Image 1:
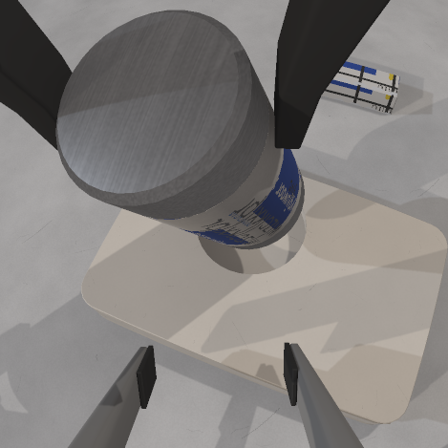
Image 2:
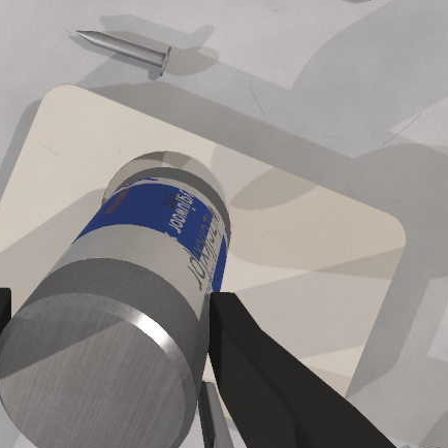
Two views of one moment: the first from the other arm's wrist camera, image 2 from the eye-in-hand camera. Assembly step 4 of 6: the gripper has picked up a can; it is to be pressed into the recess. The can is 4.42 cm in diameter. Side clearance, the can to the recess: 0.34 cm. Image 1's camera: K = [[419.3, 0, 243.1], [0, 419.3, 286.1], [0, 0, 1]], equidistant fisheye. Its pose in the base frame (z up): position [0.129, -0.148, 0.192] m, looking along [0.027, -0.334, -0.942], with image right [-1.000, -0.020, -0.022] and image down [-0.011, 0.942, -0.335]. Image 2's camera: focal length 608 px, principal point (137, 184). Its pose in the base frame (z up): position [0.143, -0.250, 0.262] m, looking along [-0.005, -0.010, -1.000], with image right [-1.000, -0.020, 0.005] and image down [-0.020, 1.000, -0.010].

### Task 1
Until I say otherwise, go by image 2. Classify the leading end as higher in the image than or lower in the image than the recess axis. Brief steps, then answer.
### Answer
Leading end at (167, 226), recess at (164, 215)
Gap along the axis ≈ 28.7 mm
Pushed straight in, it lands at (163, 222)
Its miss has a component of 6.8 px toward the bottom of the picture
Scale that way ≈ 2.53 px/mm
Offset = 6.8 / 2.53 = 2.7 mm
Final answer: Lower

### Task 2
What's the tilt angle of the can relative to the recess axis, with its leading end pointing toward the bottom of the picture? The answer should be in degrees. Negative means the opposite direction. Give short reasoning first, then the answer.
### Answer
Leading end at (167, 226)
50 mm back along its center line: (135, 294)
If it were straight, that would be at (177, 237)
The difference has a component of 58.9 px toward the bottom of the picture
At about 3.72 px/mm, that's 58.9 / 3.72 = 15.8 mm
Its rear end leans asin(15.8 / 50) = 18° that way, so its leading end points toward the top of the picture
Final answer: -18

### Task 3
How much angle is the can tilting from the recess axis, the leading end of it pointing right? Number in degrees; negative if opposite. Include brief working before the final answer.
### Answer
Leading end at (167, 226)
50 mm back along its center line: (135, 294)
If it were straight, that would be at (177, 237)
The difference has a component of 41.9 px left
At about 3.72 px/mm, that's 41.9 / 3.72 = 11.3 mm
Its rear end leans asin(11.3 / 50) = 13° that way, so its leading end points right
Final answer: 13

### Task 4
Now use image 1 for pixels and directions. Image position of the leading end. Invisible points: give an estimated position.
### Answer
(249, 195)

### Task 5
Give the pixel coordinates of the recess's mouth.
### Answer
(251, 223)

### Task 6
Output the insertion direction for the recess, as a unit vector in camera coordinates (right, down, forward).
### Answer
[0.02, 0.33, 0.94]

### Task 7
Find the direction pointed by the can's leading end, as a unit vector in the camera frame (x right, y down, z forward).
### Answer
[0.25, 0.01, 0.97]

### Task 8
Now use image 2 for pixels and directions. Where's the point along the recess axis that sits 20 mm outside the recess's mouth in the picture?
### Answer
(167, 217)

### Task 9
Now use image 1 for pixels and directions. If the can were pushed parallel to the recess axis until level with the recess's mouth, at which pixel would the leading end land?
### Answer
(250, 228)
